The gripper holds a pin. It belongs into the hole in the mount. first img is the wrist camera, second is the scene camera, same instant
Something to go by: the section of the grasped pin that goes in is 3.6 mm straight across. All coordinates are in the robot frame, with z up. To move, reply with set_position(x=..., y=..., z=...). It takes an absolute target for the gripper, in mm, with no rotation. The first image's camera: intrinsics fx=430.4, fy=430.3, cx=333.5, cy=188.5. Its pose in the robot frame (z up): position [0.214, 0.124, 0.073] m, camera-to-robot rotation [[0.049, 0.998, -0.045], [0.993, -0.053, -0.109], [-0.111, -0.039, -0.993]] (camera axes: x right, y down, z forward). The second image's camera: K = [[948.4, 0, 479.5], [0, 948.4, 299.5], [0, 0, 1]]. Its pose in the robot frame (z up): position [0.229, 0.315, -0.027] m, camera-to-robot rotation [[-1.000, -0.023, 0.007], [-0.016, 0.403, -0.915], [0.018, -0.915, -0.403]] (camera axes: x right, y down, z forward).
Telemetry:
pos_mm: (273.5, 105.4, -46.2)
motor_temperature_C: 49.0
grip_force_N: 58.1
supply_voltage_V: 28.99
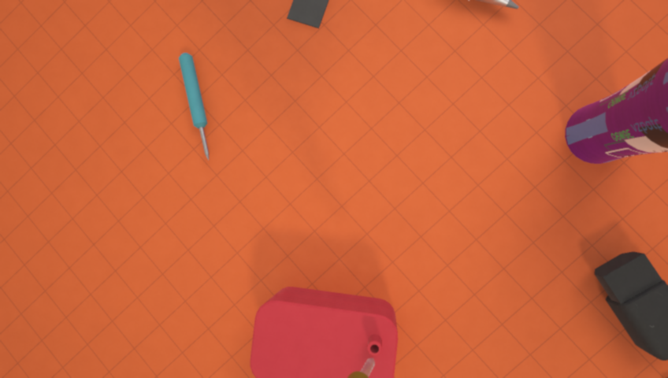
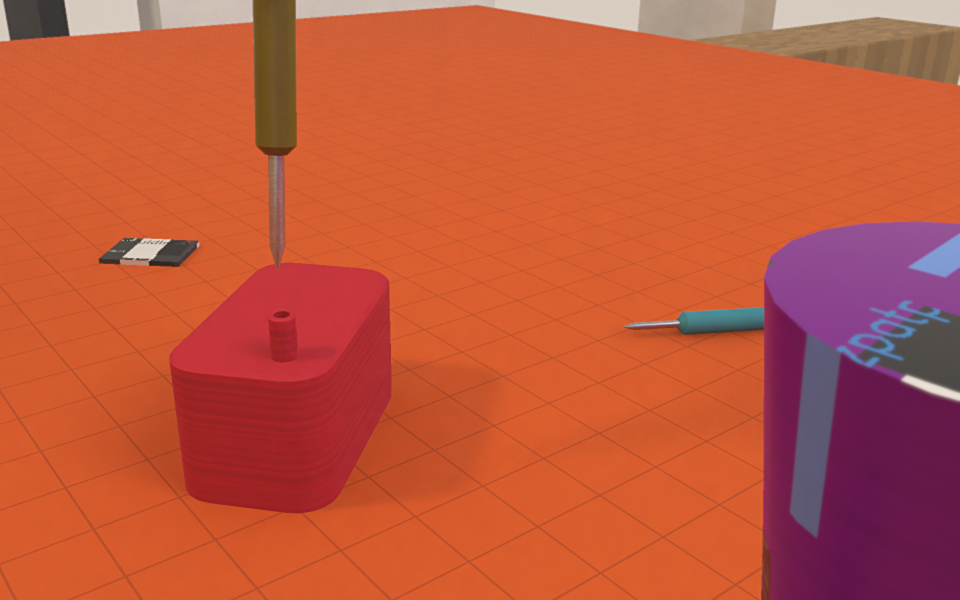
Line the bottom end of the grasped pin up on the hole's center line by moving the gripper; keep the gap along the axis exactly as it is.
set_position(x=273.2, y=105.9, z=-46.2)
